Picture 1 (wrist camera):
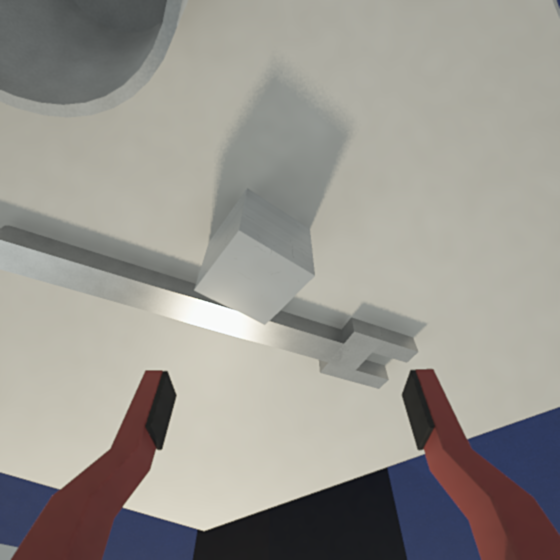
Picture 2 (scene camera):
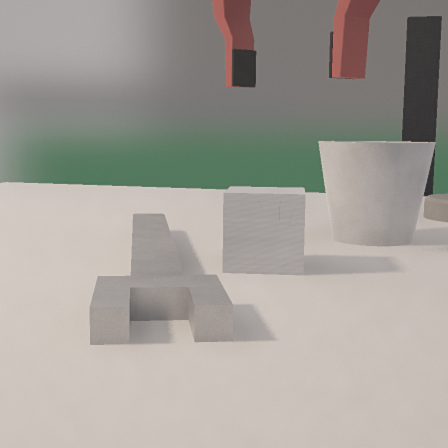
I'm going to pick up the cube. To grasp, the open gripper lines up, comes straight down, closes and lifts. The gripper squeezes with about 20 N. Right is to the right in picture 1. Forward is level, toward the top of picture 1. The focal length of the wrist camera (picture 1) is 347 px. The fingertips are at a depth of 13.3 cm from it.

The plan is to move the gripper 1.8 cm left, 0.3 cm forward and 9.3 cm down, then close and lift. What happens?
It's held firmly, and lifts cleanly.

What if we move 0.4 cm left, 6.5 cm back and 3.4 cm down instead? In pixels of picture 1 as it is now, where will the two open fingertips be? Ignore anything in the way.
(202, 397) and (356, 397)

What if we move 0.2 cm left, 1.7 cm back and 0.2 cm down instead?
(177, 403) and (389, 402)

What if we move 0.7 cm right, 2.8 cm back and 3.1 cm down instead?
(213, 361) and (390, 360)

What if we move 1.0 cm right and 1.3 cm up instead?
(192, 413) and (443, 413)

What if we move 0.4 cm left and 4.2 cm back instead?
(182, 436) and (375, 436)

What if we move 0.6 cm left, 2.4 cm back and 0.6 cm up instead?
(167, 429) and (382, 429)

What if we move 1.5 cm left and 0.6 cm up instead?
(129, 397) and (369, 396)
